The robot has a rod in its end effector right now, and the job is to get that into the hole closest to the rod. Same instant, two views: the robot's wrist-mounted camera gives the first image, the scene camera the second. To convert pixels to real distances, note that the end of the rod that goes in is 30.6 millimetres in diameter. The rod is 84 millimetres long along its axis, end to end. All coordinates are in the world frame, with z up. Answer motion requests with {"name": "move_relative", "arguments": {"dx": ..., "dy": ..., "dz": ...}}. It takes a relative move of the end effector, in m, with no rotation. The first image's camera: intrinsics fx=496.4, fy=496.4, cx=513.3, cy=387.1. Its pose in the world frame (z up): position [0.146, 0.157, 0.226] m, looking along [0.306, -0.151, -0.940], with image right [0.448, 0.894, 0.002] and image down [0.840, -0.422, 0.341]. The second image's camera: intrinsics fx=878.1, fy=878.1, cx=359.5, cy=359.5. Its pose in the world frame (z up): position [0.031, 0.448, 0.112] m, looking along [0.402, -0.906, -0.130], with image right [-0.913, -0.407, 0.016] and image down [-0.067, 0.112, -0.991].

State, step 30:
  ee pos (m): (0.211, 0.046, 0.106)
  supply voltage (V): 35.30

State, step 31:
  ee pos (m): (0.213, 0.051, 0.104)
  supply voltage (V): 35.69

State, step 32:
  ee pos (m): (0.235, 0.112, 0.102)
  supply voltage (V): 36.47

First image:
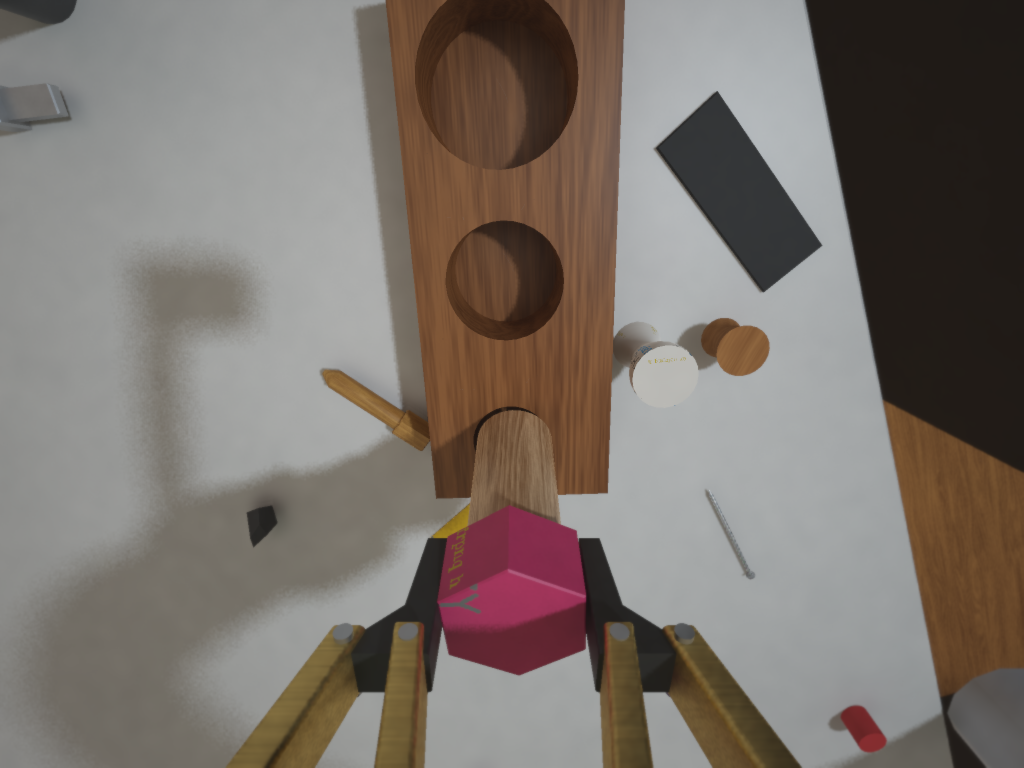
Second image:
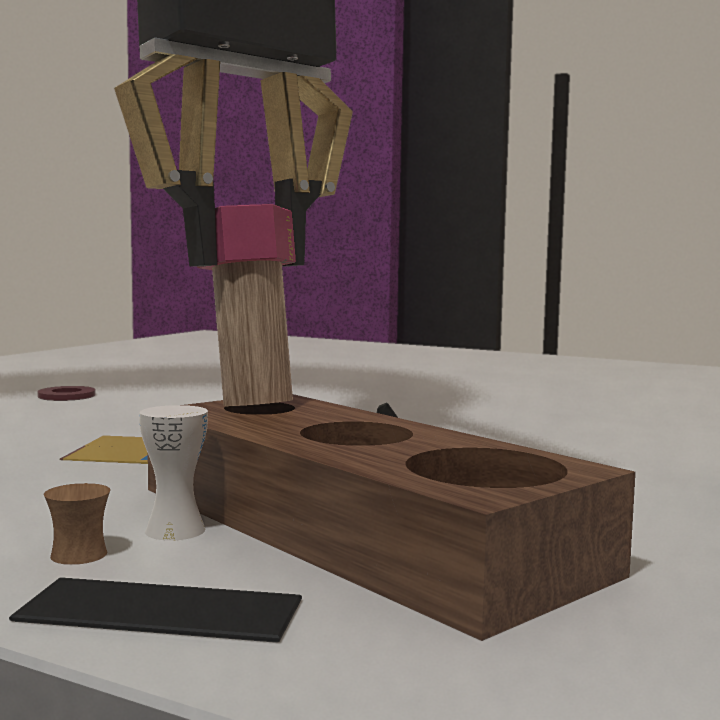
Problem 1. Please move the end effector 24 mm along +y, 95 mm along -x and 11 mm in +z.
{"name": "move_relative", "arguments": {"dx": -0.095, "dy": 0.024, "dz": 0.011}}
